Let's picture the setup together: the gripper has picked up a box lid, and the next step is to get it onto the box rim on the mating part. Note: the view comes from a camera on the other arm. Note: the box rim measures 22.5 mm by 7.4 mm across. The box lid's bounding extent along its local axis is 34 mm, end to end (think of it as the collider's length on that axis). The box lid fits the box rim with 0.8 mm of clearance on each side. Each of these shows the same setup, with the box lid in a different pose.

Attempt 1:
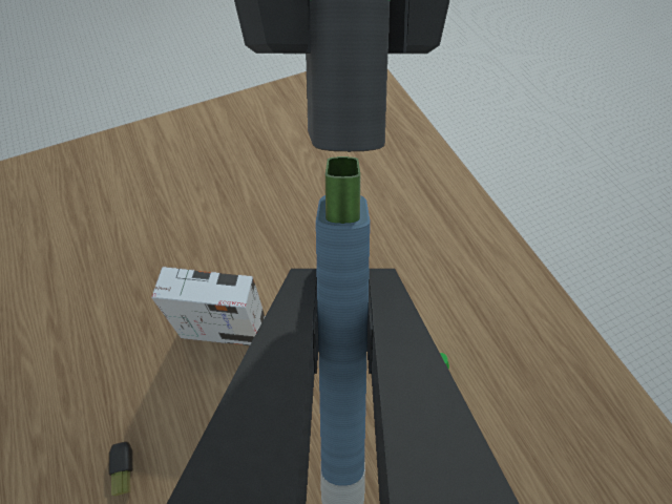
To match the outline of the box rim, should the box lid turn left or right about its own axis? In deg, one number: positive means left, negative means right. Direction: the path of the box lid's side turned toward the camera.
+7
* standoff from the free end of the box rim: 8.2 mm

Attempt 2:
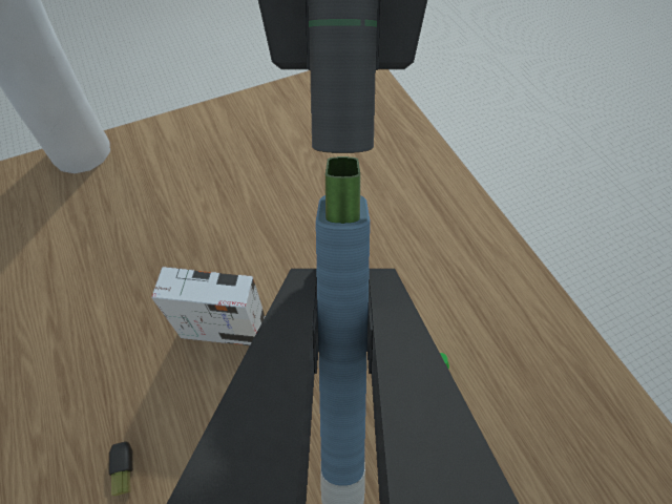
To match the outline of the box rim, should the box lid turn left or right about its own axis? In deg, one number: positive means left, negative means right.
0
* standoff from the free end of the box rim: 5.3 mm

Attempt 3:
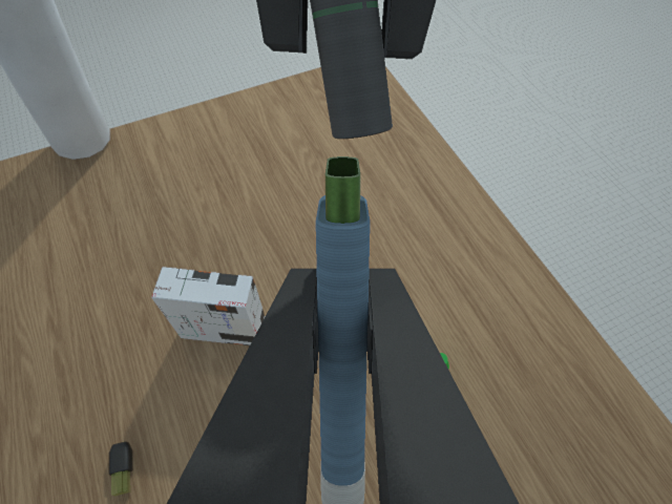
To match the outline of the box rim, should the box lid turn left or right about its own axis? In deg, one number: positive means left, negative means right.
0
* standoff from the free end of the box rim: 8.0 mm

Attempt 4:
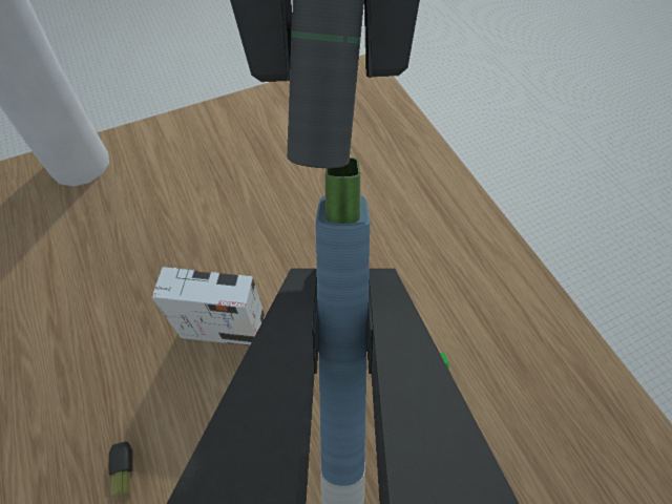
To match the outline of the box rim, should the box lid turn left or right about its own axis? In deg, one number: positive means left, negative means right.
0
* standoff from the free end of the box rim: 3.6 mm

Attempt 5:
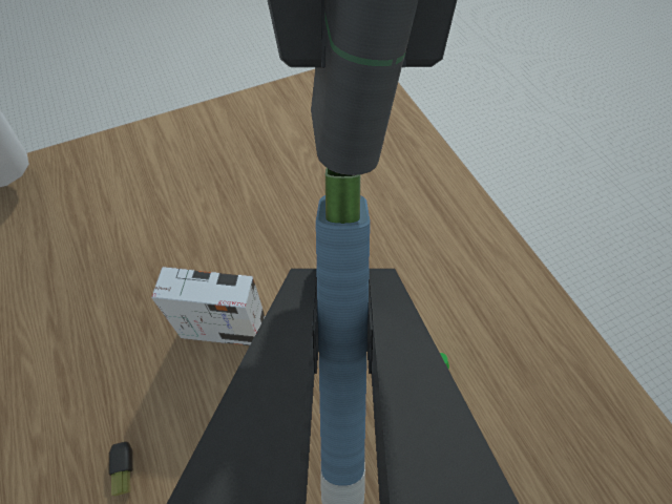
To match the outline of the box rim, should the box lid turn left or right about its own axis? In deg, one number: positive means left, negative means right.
+9
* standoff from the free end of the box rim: 7.3 mm

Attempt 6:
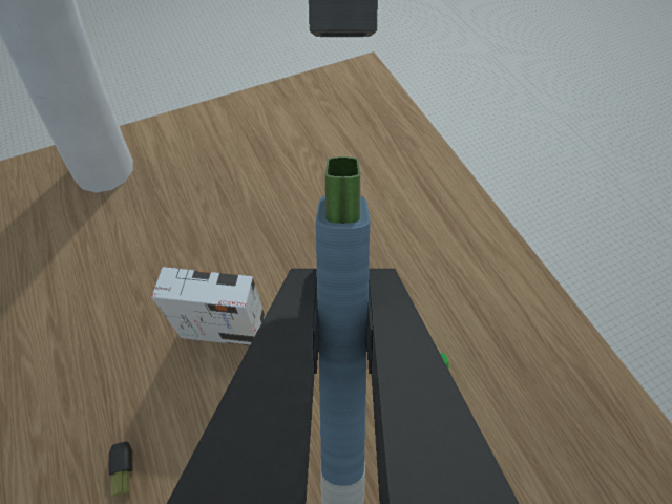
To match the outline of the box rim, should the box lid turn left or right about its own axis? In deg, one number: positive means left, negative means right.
0
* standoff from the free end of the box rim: 26.3 mm

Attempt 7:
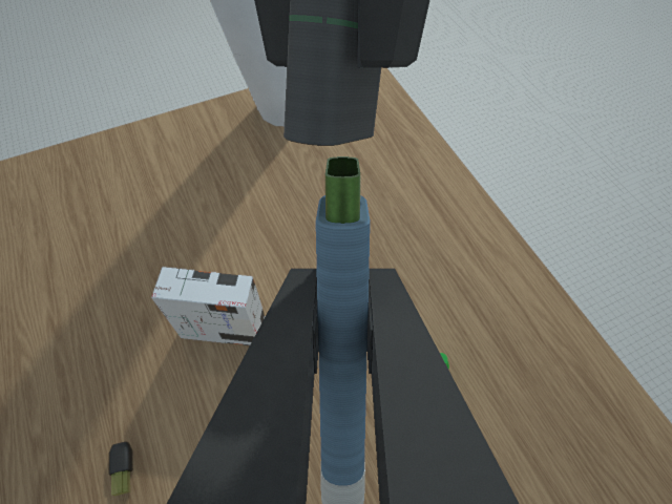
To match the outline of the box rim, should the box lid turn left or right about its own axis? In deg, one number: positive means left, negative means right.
-28
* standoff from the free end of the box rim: 5.8 mm

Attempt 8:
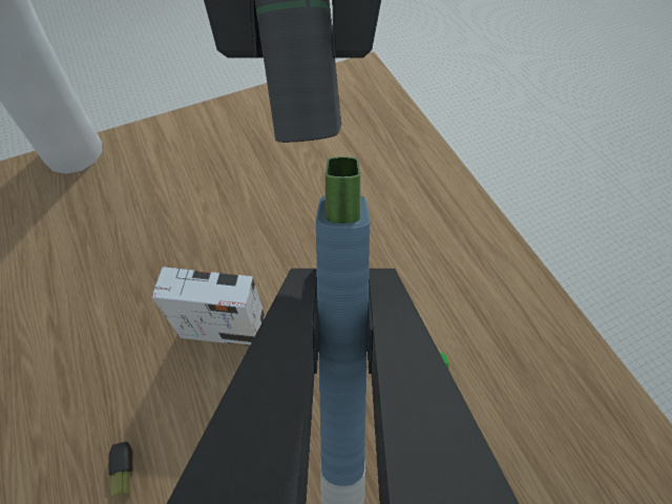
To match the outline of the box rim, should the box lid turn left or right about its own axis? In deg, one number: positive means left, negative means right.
-2
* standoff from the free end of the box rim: 7.5 mm
